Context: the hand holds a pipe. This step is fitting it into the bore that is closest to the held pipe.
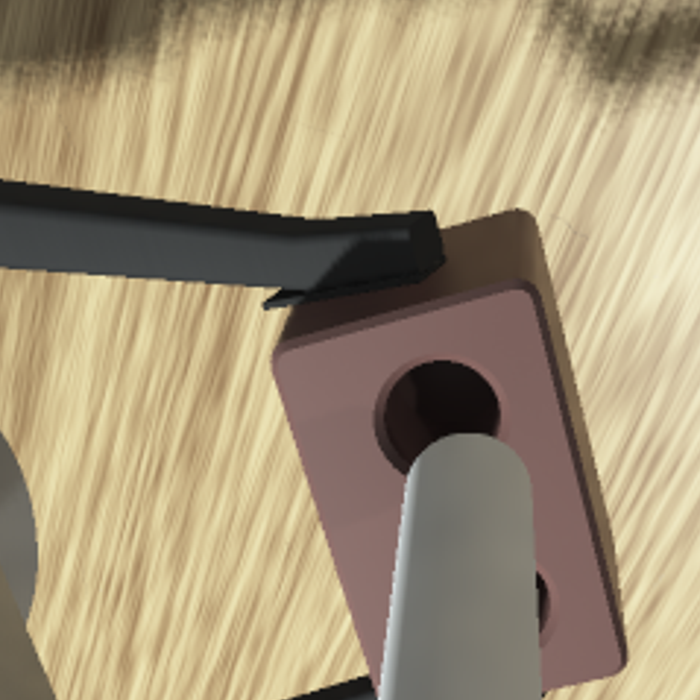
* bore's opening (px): [442, 421]
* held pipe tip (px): [468, 494]
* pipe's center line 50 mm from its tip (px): [461, 670]
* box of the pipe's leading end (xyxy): [405, 433, 531, 552]
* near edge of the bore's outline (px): [447, 363]
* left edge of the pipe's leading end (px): [405, 488]
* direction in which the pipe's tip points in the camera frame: [0.05, -0.49, 0.87]
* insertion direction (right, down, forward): [0.06, -0.50, 0.87]
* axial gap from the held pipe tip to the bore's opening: 26.8 mm
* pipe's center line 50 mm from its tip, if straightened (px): [456, 670]
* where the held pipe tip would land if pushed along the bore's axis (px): [473, 425]
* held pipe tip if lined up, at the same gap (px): [434, 489]

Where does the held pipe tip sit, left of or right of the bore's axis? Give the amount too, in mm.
right, 4.3 mm

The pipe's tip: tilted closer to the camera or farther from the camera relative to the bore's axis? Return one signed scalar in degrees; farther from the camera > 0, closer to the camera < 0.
0
